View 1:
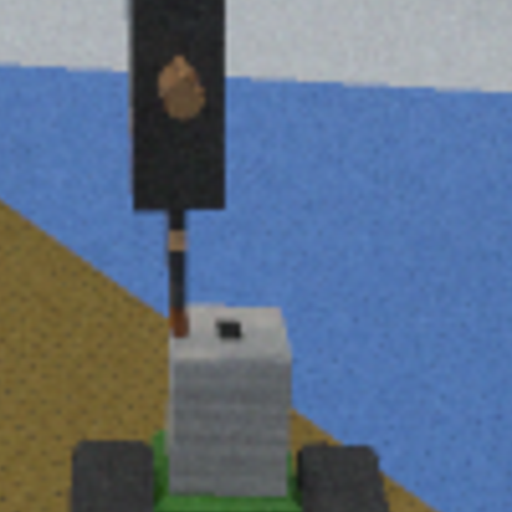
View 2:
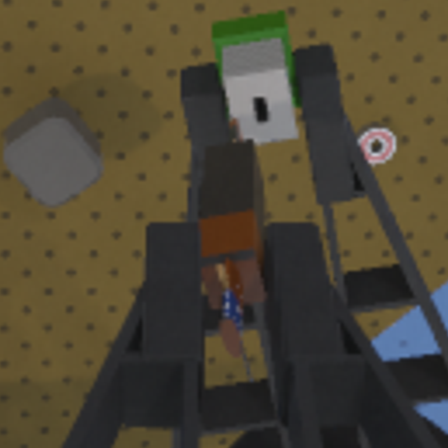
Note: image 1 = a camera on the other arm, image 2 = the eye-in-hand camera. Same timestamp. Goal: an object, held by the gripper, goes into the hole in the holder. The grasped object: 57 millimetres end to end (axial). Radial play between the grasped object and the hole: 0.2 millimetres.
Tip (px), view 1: (178, 329)
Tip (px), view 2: (235, 128)
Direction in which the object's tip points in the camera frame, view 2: [0.03, -0.47, 0.88]

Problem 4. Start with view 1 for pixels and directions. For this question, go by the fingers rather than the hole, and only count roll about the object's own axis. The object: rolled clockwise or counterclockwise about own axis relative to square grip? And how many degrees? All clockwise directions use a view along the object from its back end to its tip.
Unclear from this view: probably between 7° counterclockwise and 43° counterclockwise. I'd look again from closer, or from another side.
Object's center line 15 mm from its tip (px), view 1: (176, 175)
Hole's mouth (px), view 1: (229, 329)

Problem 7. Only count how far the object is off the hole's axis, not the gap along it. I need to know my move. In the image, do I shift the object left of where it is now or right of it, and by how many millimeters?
Right of it, 4.8 mm
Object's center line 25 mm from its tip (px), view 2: (234, 204)

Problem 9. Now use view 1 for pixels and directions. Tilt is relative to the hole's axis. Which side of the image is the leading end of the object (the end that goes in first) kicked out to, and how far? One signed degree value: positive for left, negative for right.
-2°

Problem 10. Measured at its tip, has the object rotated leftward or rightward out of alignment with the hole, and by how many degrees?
Rightward, 2°
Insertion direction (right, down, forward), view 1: [-0.02, 0.94, 0.35]

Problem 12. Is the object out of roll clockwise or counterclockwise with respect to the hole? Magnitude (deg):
Hard to tell from this view: somewhere between 19° clockwise and 17° counterclockwise. A closer look or another angle would help.
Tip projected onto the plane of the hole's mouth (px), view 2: (235, 126)
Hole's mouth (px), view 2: (261, 110)
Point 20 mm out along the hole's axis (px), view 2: (266, 166)
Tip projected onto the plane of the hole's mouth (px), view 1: (178, 338)
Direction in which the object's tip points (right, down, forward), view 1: [0.02, 0.94, 0.35]

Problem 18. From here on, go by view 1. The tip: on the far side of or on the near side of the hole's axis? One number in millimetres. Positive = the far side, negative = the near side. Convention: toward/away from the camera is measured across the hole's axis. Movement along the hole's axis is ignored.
-2.6

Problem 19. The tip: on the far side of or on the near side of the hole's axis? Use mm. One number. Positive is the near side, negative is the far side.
2.6
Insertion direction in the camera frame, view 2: [-0.01, -0.46, 0.89]
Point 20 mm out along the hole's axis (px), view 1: (237, 125)
